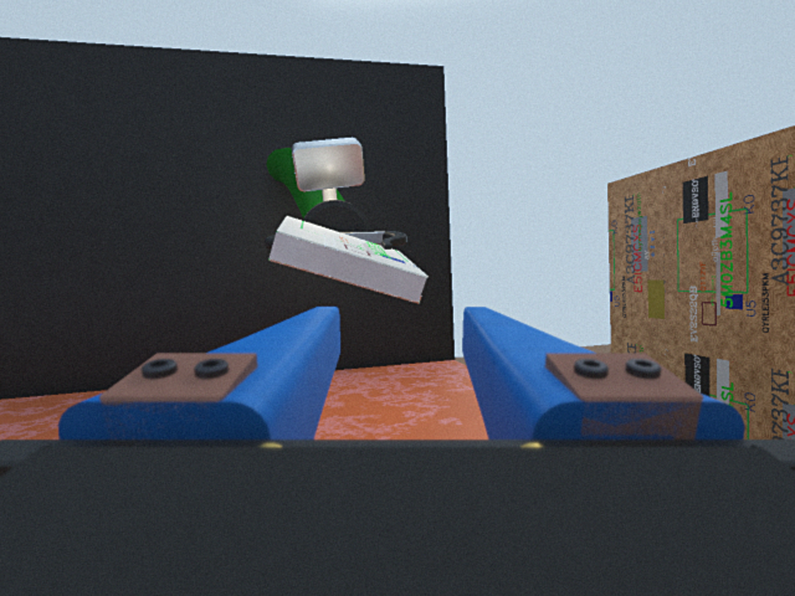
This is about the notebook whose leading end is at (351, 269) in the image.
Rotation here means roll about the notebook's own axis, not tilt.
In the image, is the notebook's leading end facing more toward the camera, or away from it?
toward
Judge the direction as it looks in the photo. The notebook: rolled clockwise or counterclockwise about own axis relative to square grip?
clockwise
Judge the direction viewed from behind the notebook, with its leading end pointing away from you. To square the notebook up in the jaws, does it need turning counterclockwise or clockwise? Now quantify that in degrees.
clockwise, 19 deg
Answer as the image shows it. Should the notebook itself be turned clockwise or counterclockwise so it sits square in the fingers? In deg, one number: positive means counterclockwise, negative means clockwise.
19
